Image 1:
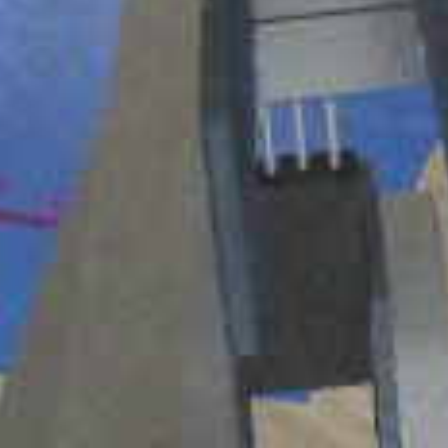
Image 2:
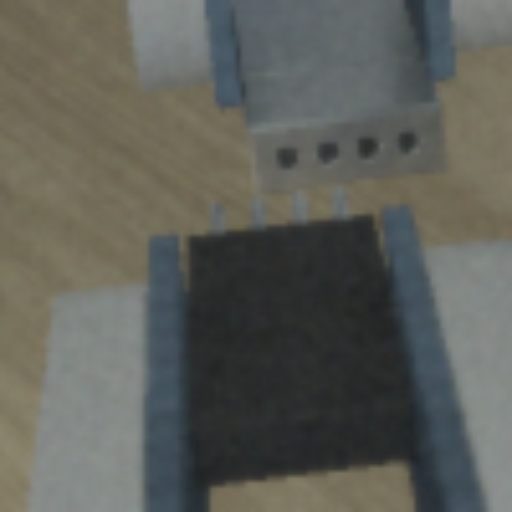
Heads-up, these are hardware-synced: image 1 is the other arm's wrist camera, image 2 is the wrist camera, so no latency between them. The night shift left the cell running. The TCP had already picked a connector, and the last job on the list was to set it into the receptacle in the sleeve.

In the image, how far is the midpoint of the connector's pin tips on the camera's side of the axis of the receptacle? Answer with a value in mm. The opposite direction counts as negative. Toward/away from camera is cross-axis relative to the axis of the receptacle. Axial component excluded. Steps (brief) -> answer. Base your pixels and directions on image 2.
Image 2: tip at (277, 202), receptacle at (348, 151)
Image 1: tip at (281, 100), receptacle at (340, 75)
Let g be the gap along the axis, d the offset away from image 2's camera, and s the offset to the right in image 2
s ≈ -5.0 mm
In image 2 it looks 2.0 mm out along the axis: 0.45 g + 0.89 d + 0.04 s = 2.0
In image 1 it looks 1.4 mm out along the axis: 0.78 g - 0.63 d + 0.05 s = 1.4
Solving: g = 2.9 mm, d = 1.0 mm
So: -1.0
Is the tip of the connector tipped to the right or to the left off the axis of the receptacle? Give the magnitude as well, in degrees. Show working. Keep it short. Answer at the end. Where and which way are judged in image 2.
Tip at (277, 202)
20 mm back along its center line: (296, 368)
If it were straight, that would be at (304, 378)
The difference has a component of 6.1 px to the left
At about 18.86 px/mm, that's 6.1 / 18.86 = 0.3 mm
Its tail end leans asin(0.3 / 20) = 1° that way, so its tip points to the right
So: right, 1°
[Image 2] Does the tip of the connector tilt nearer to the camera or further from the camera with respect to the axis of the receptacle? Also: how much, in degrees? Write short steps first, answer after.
If it were straight, the connector would be seen about 28° from end-on
It's seen about 26° from end-on
Its tail end leans 28 - 26 = 2° nearer to the camera, so its tip points further from the camera
So: further, 2°
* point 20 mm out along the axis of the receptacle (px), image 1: (361, 276)
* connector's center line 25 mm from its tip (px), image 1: (304, 352)
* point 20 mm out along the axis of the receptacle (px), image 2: (386, 315)
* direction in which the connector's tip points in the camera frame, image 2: [-0.07, -0.25, 0.97]
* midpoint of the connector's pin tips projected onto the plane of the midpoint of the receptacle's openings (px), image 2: (274, 180)
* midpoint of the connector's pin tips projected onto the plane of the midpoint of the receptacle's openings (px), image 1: (277, 70)
